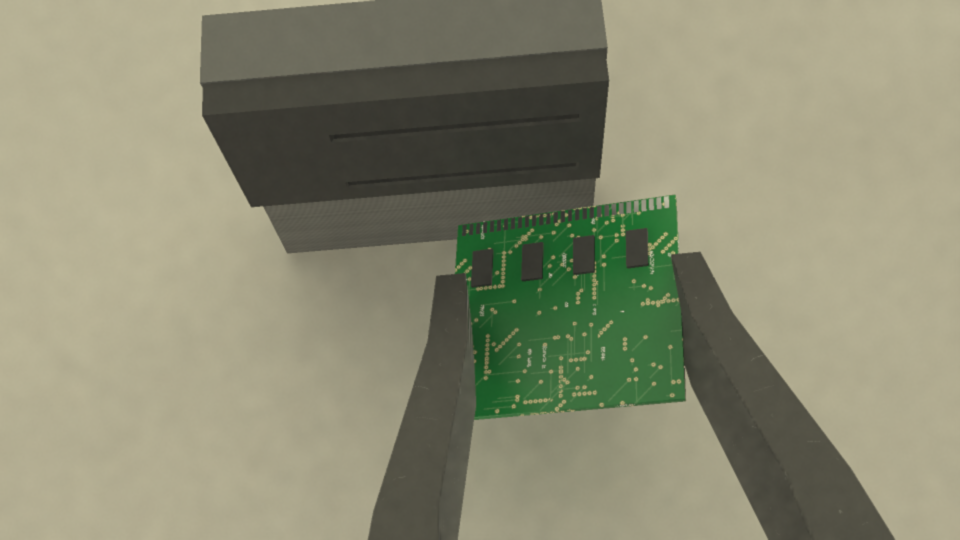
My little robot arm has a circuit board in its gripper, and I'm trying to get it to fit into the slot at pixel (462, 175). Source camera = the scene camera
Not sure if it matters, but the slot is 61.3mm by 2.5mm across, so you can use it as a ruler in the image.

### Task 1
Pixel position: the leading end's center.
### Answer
[564, 211]
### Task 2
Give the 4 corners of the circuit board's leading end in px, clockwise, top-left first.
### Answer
[461, 224], [671, 194], [672, 197], [463, 227]
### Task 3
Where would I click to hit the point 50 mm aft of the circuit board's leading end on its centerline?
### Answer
[562, 379]
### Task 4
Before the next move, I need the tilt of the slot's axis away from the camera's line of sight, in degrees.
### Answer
62°
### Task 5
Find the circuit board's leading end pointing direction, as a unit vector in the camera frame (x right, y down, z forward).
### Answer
[0.05, -0.86, 0.51]
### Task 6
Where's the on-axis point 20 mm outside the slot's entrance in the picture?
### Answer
[467, 243]
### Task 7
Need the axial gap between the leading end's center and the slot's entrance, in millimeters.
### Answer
9.5 mm
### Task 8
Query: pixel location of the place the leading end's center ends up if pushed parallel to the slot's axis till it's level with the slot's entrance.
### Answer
[561, 180]
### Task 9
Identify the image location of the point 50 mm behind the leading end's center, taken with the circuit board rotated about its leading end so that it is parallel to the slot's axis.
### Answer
[583, 388]
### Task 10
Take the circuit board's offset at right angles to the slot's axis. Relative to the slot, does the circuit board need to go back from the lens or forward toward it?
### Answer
Forward toward the lens, 7.8 mm.
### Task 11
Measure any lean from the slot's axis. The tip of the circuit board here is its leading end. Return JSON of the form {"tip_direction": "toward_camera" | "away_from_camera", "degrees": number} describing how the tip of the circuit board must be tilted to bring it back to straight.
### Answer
{"tip_direction": "toward_camera", "degrees": 8}
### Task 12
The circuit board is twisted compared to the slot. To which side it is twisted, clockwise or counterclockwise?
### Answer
Counterclockwise
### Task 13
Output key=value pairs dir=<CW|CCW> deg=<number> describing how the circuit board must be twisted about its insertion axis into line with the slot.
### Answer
dir=CW deg=15
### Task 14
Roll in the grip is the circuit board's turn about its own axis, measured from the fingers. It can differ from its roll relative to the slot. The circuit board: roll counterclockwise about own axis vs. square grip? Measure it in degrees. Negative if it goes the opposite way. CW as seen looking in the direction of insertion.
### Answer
15
